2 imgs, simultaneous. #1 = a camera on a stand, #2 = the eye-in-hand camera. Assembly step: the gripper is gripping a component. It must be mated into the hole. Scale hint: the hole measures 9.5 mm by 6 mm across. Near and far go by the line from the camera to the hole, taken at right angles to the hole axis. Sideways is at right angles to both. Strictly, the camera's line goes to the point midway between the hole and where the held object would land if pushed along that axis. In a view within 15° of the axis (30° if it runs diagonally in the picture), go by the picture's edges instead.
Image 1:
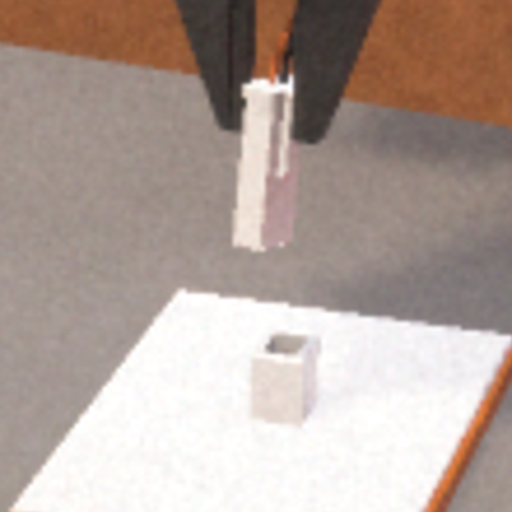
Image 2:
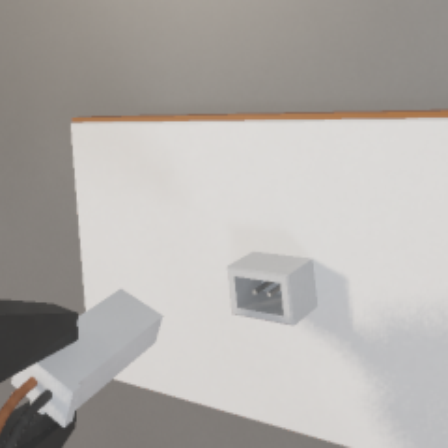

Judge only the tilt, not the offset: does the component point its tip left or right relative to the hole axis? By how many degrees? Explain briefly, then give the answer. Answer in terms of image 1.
Tip at (262, 243)
20 mm back along its center line: (273, 130)
If it were straight, that would be at (265, 130)
The difference has a component of 8.1 px right
At about 6.04 px/mm, that's 8.1 / 6.04 = 1.3 mm
Its rear end leans asin(1.3 / 20) = 4° that way, so its tip points left
=> 4° left
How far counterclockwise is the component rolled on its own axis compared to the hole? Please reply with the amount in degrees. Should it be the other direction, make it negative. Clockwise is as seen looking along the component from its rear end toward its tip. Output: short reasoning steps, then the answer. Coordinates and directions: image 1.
Across its tip, its midline runs from (249, 238) to (275, 247)
Matched to the hole, that would run from (246, 240) to (278, 246)
So it's rolled about 24° clockwise
=> -24
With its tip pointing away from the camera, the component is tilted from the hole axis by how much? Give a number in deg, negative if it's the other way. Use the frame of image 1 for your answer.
-2
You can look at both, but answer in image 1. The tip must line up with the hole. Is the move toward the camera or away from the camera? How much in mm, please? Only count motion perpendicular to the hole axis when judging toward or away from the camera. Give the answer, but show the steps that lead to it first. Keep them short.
Image 1: tip at (262, 243), hole at (285, 344)
Image 2: tip at (138, 314), hole at (258, 295)
Let g be the gap along the axis, d the offset away from image 1's camera, and s the offset to the right in image 1
s ≈ -4.2 mm
In image 1 it looks 16.6 mm out along the axis: 0.93 g + 0.37 d = 16.6
In image 2 it looks 19.6 mm out along the axis: 0.53 g - 0.78 d + 0.32 s = 19.6
Solving: g = 22.5 mm, d = -11.6 mm
=> 11.6 mm away
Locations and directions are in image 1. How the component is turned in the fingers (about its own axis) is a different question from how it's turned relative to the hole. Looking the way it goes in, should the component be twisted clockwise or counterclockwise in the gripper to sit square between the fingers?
It should be twisted counterclockwise in the gripper.
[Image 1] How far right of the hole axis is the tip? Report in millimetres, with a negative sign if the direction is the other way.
-4.2
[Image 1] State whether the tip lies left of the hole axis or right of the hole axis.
Left
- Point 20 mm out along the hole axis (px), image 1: (288, 235)
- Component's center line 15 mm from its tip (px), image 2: (91, 350)
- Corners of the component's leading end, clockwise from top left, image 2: (121, 287), (164, 314), (156, 342), (114, 313)
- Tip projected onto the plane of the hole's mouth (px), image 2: (201, 279)
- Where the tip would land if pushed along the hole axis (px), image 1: (259, 368)
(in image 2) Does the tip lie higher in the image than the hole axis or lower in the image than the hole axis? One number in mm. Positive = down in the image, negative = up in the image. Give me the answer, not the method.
-7.8
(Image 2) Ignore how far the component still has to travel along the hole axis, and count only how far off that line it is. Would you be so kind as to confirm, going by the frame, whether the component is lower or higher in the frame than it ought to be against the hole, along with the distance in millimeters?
Higher, 7.8 mm
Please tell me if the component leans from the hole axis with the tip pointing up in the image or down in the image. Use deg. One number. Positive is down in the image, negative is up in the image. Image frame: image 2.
-4
